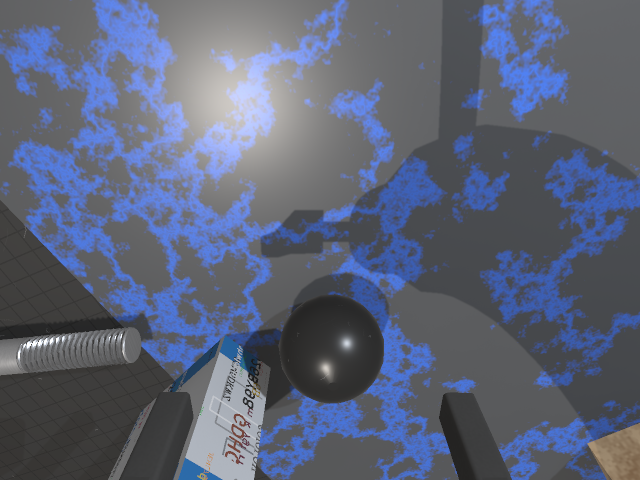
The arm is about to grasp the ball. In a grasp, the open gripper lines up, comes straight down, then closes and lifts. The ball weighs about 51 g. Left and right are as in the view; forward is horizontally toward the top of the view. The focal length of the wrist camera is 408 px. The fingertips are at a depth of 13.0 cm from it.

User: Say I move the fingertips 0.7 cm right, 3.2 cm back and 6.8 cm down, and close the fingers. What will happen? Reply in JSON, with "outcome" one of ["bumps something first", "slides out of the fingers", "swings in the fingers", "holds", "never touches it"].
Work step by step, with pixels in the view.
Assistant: Open fingertips: (253, 345) and (410, 346)
Their height above the table: 3.3 cm
Way in: clear.
The fingers overlap it by 2.1 cm from their tips.
Width at the pads: 5.1 cm
Once gripped, the pads press on it about 10° from head-on.
Weight: about 51 g
Center of mass: (331, 347), 0.6 cm horizontally from the middle of where it's gripped
The pads can hold that.
Answer: {"outcome": "holds"}
